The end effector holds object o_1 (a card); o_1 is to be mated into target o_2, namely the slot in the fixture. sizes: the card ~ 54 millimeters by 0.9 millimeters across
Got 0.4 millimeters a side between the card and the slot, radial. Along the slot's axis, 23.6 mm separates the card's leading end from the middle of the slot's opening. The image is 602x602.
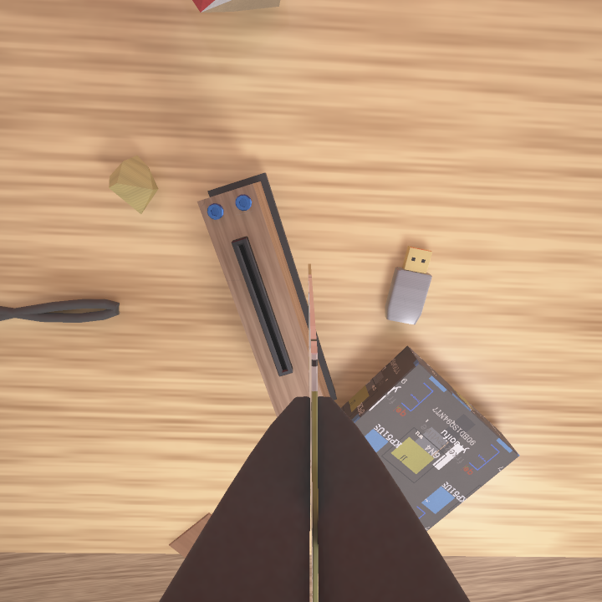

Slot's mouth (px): (263,310)
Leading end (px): (310,340)
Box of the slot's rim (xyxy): [239, 246, 285, 369]
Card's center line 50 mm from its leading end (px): (312,407)
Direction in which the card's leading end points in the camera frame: [0.00, -0.24, 0.97]
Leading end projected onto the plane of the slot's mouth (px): (307,318)
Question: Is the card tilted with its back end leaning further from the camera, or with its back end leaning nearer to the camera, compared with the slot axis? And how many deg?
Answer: Nearer, 3.0°
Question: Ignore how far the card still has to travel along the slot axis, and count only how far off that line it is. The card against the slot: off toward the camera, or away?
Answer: away
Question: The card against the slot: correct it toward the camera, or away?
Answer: toward the camera
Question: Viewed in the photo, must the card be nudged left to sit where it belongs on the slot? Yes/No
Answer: Yes
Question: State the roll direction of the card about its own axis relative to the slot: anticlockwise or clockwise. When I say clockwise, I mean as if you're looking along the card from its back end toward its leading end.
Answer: Clockwise
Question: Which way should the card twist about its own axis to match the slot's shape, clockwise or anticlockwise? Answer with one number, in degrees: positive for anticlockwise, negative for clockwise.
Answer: +16.5
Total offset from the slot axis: 1.79 cm
